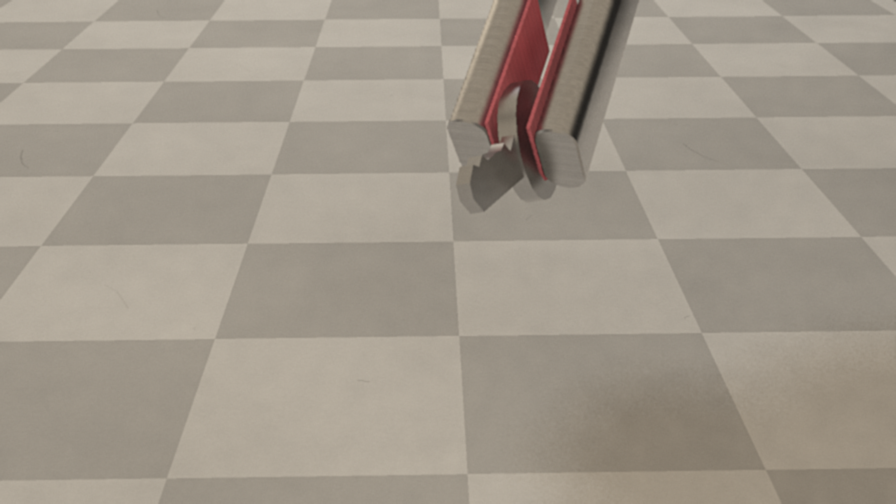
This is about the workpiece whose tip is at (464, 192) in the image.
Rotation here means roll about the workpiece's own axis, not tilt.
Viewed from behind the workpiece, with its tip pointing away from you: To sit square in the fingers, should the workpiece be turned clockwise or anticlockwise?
anticlockwise
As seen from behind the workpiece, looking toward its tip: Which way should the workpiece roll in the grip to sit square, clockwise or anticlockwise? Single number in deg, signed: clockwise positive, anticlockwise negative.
-15
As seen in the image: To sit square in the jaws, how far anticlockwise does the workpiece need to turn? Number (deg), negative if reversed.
-15
